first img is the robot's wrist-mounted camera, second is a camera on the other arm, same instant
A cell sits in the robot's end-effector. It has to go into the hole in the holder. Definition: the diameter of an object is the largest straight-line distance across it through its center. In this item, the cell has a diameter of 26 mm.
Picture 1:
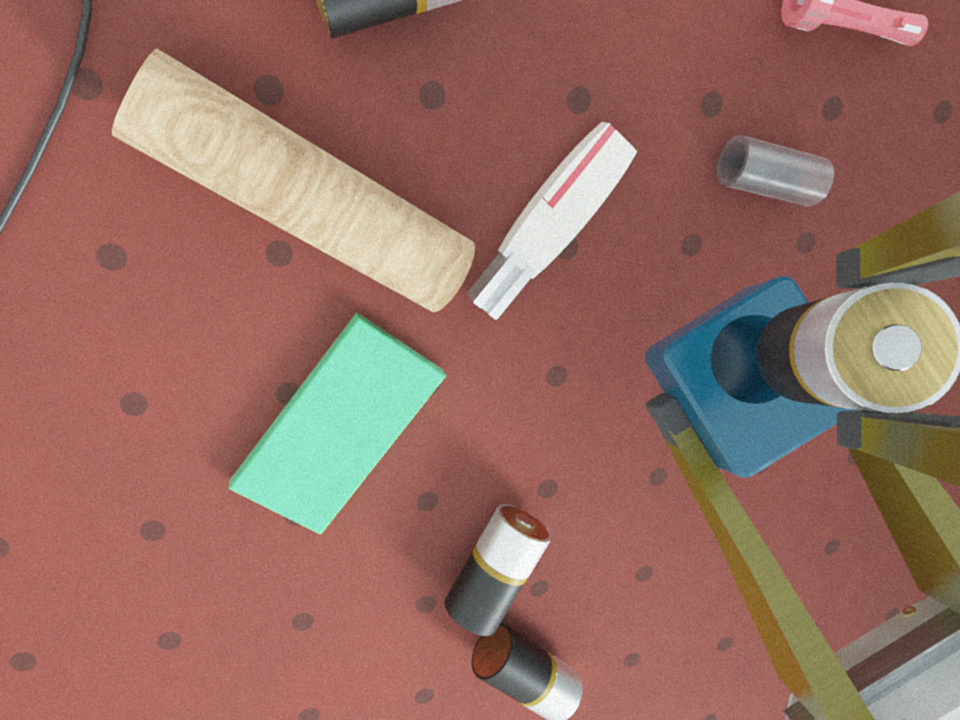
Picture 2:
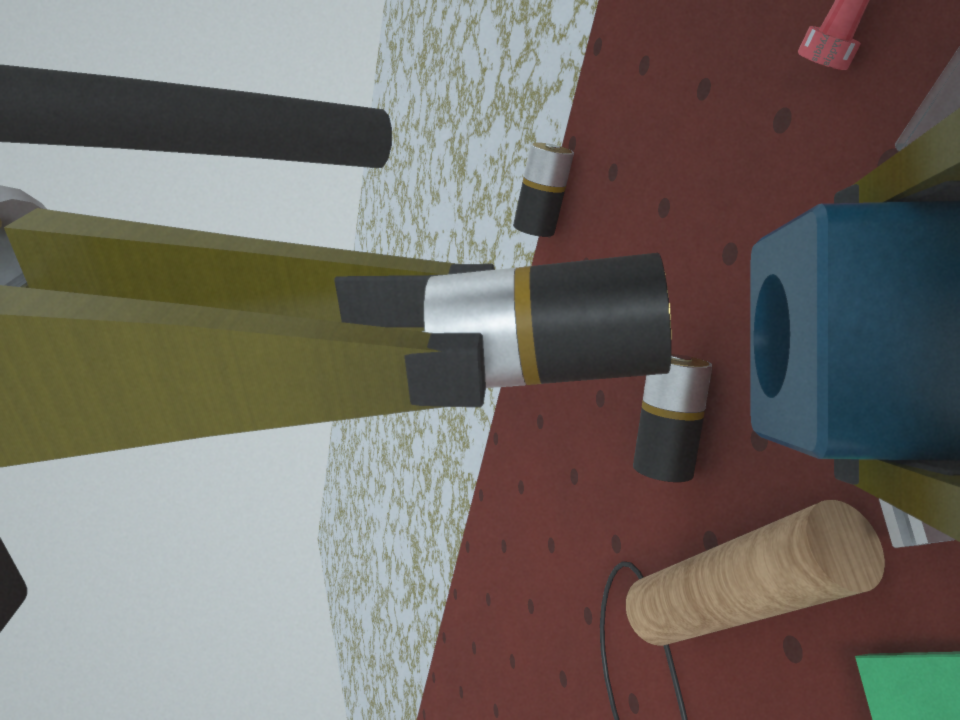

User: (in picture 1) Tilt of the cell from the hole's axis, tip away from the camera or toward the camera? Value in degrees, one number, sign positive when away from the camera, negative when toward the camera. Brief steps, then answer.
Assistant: If it were straight, the cell would be seen about 24° from end-on
It's seen about 18° from end-on
Its back end leans 24 - 18 = 6° toward the camera, so its tip points away from the camera
Answer: 6
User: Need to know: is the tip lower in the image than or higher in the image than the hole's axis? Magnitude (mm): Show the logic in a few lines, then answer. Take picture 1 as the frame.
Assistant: Tip at [806, 353], hole at [755, 359]
Gap along the axis ≈ 22.5 mm
Pushed straight in, it lands at [772, 355]
Its miss has a component of 2.5 px up in the image
Scale that way ≈ 3.38 px/mm
Offset = 2.5 / 3.38 = 0.7 mm
Answer: 0.7 mm higher
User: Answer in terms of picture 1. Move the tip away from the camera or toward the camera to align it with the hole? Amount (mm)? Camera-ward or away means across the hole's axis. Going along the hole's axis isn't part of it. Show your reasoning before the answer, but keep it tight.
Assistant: Picture 1: tip at [806, 353], hole at [755, 359]
Picture 2: tip at [664, 313], hole at [770, 336]
Let g be the gap along the axis, d the offset away from picture 1's camera, and s the offset downward in picture 1
s ≈ -0.7 mm
In picture 1 it looks 12.8 mm out along the axis: 0.35 g + 0.94 d = 12.8
In picture 2 it looks 21.2 mm out along the axis: 0.96 g - 0.12 d - 0.24 s = 21.2
Solving: g = 22.6 mm, d = 5.2 mm
Answer: 5.2 mm toward
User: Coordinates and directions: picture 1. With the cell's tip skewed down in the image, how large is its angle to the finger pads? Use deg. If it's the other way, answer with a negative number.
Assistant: 0
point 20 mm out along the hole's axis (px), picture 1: [783, 357]
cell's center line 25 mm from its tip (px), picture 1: [844, 351]
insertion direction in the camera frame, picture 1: [0.00, 0.02, 1.00]
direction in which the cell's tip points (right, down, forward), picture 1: [0.10, 0.02, 0.99]
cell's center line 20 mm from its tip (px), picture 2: [570, 321]
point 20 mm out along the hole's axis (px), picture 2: [674, 336]
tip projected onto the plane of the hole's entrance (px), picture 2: [772, 312]
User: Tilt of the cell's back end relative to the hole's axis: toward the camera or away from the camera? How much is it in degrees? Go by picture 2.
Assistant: 3° away
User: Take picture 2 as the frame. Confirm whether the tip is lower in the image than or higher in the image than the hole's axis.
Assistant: higher
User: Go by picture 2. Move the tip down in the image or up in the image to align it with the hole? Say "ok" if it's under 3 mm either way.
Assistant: down
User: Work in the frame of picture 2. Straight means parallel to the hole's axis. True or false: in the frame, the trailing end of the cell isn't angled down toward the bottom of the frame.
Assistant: False
